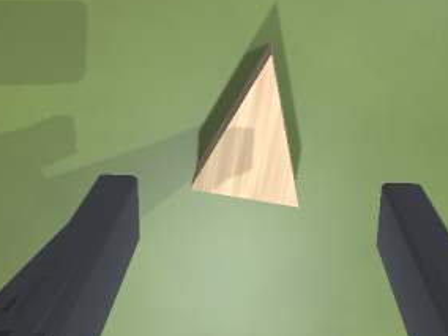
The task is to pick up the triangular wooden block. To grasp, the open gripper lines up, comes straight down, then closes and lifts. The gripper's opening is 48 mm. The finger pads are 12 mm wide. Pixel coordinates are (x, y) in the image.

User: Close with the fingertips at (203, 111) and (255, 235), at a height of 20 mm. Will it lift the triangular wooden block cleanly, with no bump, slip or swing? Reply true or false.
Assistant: false
